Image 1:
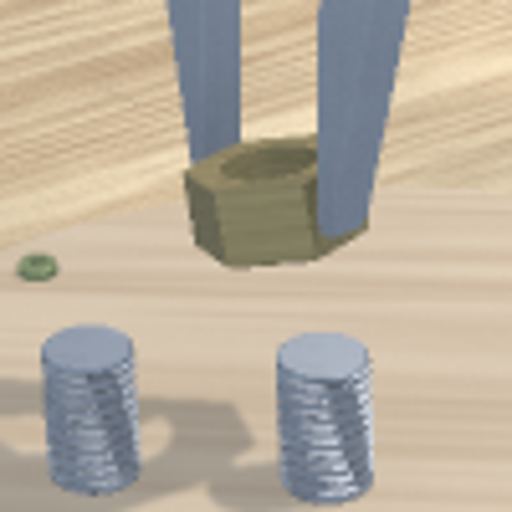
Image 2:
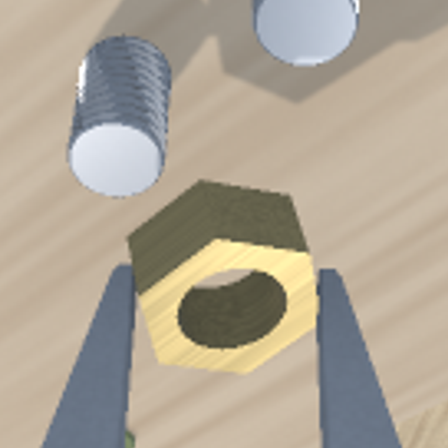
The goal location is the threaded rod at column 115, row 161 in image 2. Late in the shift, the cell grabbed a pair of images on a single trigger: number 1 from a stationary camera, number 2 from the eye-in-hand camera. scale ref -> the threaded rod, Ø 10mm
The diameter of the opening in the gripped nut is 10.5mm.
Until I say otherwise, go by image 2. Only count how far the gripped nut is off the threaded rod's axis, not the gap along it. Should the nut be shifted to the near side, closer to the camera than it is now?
Yes

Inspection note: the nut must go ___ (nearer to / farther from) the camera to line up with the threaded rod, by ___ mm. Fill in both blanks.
Nearer to, 3 mm

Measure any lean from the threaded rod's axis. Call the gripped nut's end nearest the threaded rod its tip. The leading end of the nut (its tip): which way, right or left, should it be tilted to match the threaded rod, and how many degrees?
Right, 12°

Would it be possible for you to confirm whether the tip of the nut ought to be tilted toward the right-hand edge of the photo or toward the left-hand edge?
It ought to be tilted toward the right-hand edge.

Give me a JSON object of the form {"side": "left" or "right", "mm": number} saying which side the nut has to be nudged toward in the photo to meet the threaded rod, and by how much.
{"side": "left", "mm": 10}

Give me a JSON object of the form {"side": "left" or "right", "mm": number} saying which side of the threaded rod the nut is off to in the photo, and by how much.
{"side": "right", "mm": 10}
